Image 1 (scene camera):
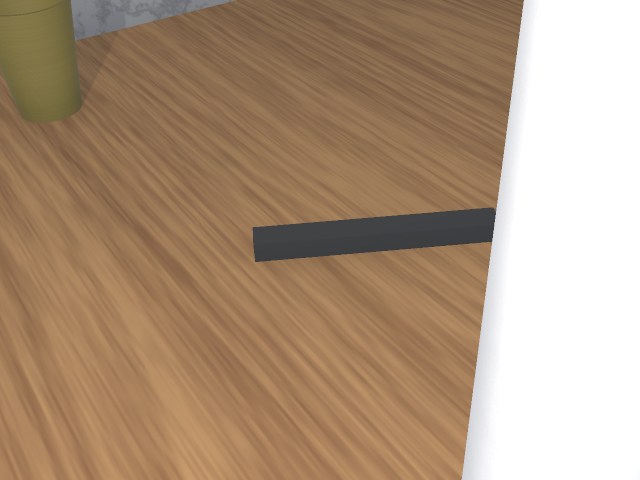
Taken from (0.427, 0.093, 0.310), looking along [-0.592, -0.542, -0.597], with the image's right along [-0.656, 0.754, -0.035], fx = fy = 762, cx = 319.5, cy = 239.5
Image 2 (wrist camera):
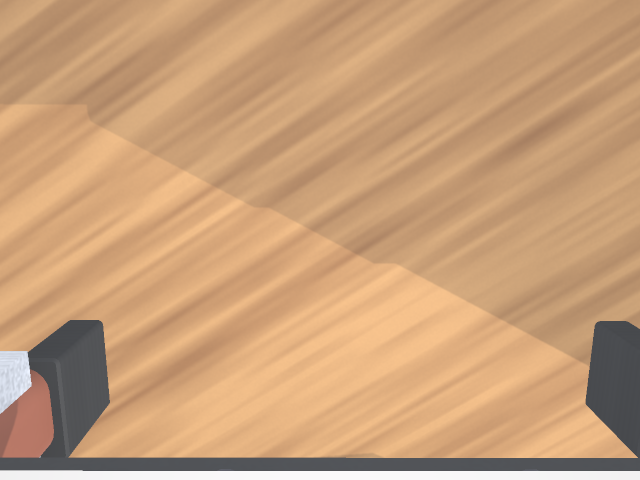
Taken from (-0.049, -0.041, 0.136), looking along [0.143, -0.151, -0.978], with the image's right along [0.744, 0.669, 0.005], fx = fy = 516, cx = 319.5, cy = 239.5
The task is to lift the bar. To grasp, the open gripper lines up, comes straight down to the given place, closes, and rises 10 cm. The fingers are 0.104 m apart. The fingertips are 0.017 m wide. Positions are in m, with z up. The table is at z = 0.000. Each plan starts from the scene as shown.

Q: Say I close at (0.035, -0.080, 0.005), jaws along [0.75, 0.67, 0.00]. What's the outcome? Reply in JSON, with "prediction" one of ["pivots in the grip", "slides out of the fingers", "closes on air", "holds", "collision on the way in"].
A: {"prediction": "closes on air"}

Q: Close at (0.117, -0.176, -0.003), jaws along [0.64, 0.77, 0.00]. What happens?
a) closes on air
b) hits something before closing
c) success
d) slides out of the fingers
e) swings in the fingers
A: b

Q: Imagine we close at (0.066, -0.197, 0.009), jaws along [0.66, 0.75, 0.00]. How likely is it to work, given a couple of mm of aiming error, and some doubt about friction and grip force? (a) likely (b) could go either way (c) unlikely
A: c

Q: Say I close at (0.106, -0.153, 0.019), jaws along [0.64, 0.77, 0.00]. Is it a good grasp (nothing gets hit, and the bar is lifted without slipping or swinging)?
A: No.

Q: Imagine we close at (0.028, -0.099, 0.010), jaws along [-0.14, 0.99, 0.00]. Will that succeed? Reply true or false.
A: false
